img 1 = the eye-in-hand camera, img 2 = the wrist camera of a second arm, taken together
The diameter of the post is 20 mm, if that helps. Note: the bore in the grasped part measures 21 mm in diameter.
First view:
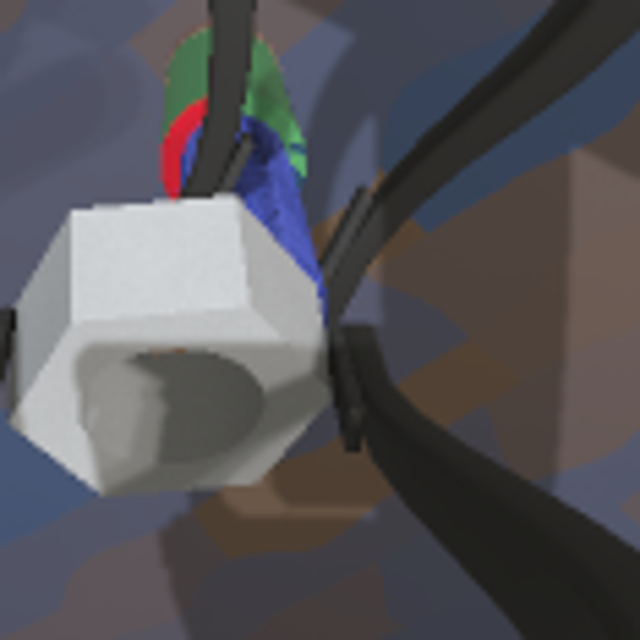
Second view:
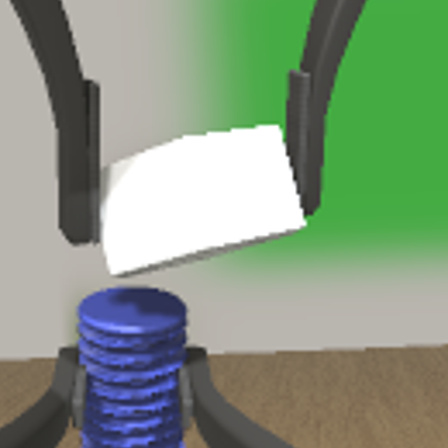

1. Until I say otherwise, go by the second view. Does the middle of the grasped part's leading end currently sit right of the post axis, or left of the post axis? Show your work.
Leading end at [207, 254], post at [132, 305]
Gap along the axis ≈ 9.6 mm
Pushed straight on, it lands at [205, 307]
Its miss has a component of 73.5 px right
Scale that way ≈ 5.75 px/mm
Offset = 73.5 / 5.75 = 12.8 mm
Answer: Right

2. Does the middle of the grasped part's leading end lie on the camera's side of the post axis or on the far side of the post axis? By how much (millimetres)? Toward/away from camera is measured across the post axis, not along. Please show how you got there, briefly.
The second view: leading end at [207, 254], post at [132, 305]
The first view: leading end at [163, 297], post at [252, 315]
Let g be the gap along the axis, d the offset away from the second view's camera, and s the offset to the right in the second view
s ≈ 12.8 mm
In the second view it looks 8.5 mm out along the axis: 0.92 g + 0.39 d - 0.02 s = 8.5
In the first view it looks -3.4 mm out along the axis: 0.37 g + 0.76 d - 0.53 s = -3.4
Solving: g = 9.6 mm, d = -0.2 mm
Answer: 0.2 mm to the camera's side

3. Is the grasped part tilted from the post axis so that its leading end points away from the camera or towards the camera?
Towards

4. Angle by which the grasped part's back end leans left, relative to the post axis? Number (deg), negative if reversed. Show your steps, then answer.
Leading end at [207, 254]
10 mm back along its center line: [192, 197]
If it were straight, that would be at [209, 197]
The difference has a component of 15.6 px left
At about 5.95 px/mm, that's 15.6 / 5.95 = 2.6 mm
Its back end leans asin(2.6 / 10) = 15° that way, so its leading end points right
Answer: 15

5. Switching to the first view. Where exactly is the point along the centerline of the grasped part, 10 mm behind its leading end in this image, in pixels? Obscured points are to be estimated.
[168, 361]

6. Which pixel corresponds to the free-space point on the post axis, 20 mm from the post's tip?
[259, 380]

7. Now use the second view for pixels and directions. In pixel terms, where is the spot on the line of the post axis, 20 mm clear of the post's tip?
[132, 193]

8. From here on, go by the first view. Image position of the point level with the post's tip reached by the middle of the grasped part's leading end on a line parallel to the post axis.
[164, 270]
